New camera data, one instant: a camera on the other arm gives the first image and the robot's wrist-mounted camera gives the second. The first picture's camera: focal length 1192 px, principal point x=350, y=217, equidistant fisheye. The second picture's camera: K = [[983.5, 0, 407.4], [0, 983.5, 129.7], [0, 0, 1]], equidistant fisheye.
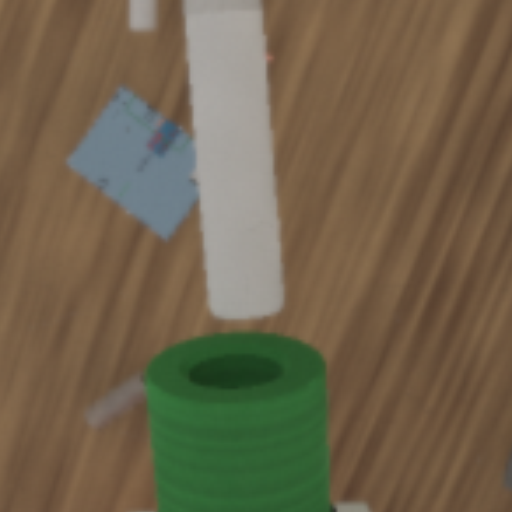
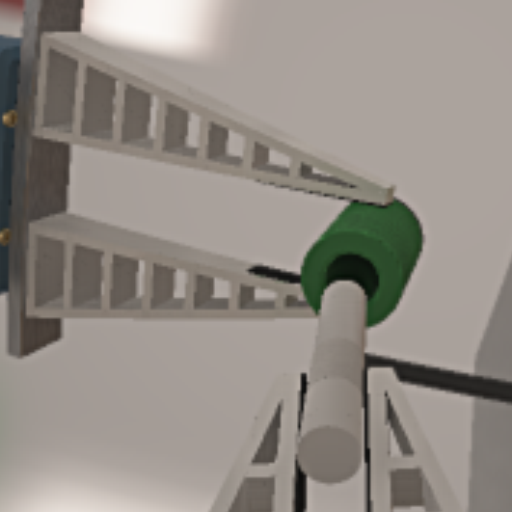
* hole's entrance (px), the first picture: x=235, y=365
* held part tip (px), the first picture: x=247, y=311
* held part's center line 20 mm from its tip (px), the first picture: x=234, y=154
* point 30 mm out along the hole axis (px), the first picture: x=222, y=137
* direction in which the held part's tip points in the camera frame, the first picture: [0.07, 0.99, 0.13]
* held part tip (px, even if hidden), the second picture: x=344, y=299
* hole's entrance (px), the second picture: x=351, y=281
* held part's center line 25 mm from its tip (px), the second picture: x=340, y=338
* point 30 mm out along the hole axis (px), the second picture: x=321, y=327
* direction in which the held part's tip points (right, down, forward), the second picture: [-0.03, -0.13, 0.99]
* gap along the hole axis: 7.3 mm
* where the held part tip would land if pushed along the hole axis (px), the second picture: x=350, y=289
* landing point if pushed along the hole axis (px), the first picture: x=250, y=364
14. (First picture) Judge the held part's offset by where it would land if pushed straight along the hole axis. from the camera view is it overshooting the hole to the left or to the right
to the right
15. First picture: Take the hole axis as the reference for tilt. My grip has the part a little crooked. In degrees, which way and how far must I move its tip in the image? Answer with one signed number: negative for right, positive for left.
2°
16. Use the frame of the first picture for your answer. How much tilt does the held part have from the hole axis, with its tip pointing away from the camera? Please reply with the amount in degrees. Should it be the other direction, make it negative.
-10
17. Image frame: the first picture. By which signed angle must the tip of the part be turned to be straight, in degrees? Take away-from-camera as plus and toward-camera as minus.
+10°
